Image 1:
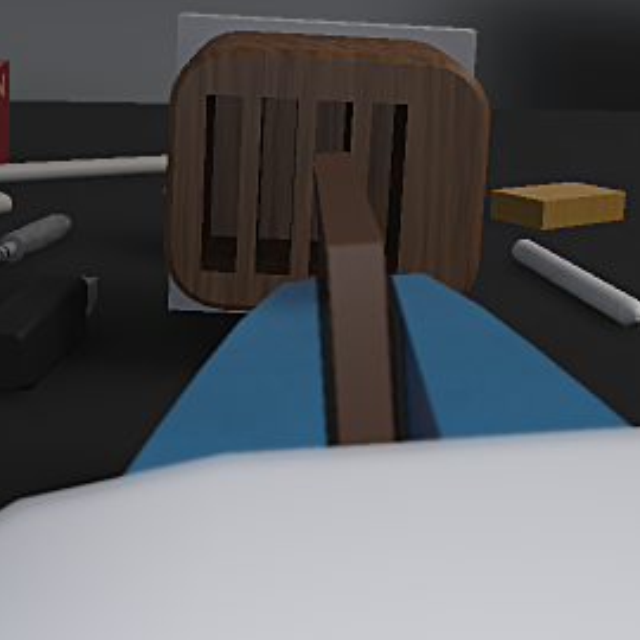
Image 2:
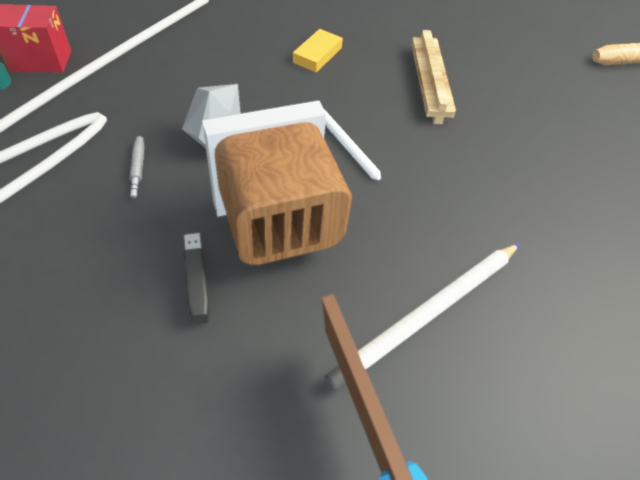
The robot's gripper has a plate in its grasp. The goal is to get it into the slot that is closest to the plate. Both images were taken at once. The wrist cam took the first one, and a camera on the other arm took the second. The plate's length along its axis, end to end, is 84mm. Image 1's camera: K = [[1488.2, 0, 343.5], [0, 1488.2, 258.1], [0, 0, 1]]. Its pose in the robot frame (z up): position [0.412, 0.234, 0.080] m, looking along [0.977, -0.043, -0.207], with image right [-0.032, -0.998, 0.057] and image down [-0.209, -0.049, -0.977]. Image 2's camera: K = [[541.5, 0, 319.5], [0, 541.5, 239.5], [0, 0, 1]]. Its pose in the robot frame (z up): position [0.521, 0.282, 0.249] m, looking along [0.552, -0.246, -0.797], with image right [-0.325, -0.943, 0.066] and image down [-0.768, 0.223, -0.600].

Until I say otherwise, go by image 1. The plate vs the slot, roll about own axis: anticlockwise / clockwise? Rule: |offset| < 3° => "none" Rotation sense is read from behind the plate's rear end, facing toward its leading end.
anticlockwise
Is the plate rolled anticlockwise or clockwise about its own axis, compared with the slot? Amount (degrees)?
7° anticlockwise
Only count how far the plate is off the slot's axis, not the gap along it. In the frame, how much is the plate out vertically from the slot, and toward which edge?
2.0 mm, toward the bottom edge
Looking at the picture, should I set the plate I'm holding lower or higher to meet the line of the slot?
higher
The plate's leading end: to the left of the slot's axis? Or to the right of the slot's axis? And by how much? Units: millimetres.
0.1 mm left
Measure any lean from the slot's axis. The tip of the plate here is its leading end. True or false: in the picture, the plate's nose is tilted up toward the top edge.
False
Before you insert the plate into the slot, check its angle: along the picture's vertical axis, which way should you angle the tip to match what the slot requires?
Up
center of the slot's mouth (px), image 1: (330,190)
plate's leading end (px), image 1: (337,256)
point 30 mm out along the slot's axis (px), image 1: (334,220)
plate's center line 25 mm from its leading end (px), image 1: (343,287)
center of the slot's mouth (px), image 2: (297,230)
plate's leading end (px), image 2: (329,313)
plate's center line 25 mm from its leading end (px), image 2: (348,361)
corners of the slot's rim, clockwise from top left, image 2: (291,210), (304,207), (301,247), (290,250)
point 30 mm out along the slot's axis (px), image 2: (316,278)
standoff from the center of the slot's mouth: 48.1 mm
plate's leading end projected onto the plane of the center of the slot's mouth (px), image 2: (296,232)
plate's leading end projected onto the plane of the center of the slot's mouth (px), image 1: (329,201)
